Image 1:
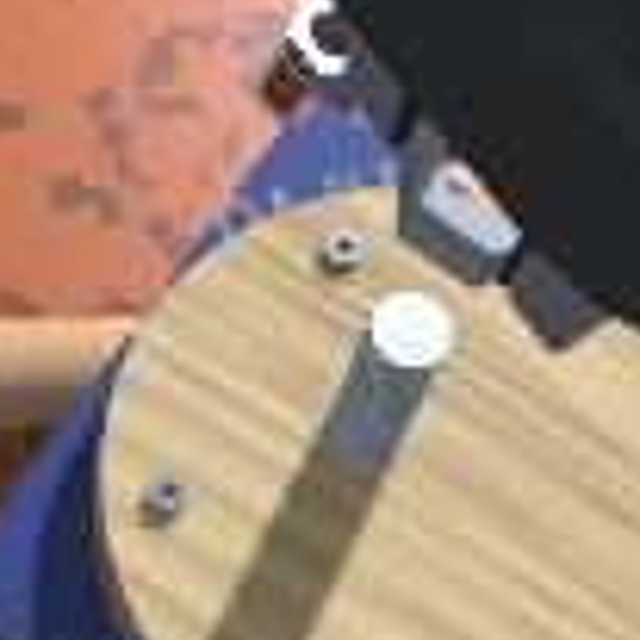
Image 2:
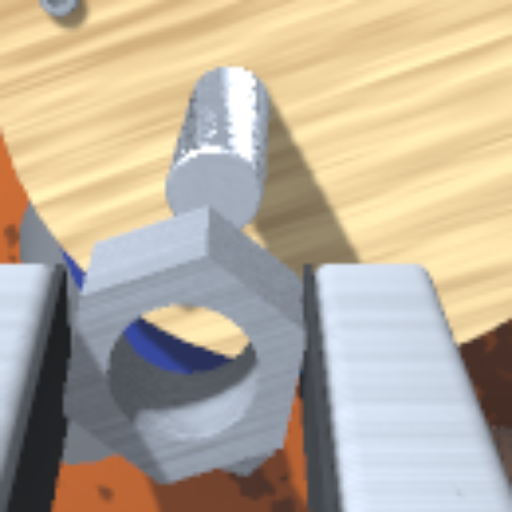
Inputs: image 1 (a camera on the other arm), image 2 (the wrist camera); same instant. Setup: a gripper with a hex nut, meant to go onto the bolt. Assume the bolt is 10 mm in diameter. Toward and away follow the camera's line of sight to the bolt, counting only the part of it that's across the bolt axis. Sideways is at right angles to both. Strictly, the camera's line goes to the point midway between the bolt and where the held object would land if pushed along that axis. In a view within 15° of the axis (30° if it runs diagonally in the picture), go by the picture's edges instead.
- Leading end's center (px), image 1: [472, 209]
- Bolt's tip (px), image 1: [411, 329]
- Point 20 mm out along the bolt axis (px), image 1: [452, 241]
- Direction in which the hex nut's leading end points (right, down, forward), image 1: [-0.04, 0.31, 0.95]
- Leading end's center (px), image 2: [188, 312]
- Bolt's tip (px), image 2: [213, 193]
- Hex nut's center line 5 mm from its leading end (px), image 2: [185, 347]
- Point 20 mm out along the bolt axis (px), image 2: [196, 292]
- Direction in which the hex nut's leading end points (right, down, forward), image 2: [0.00, -0.25, 0.97]
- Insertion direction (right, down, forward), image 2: [0.05, -0.25, 0.97]
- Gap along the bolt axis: 25.4 mm
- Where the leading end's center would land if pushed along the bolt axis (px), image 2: [212, 182]
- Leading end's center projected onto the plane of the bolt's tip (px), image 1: [418, 323]
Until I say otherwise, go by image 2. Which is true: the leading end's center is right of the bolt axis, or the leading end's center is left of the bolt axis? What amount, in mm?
Left, 0.3 mm
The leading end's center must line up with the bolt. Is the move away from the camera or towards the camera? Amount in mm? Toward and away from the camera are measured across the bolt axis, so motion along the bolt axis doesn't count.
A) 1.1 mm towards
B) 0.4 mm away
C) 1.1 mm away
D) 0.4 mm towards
C
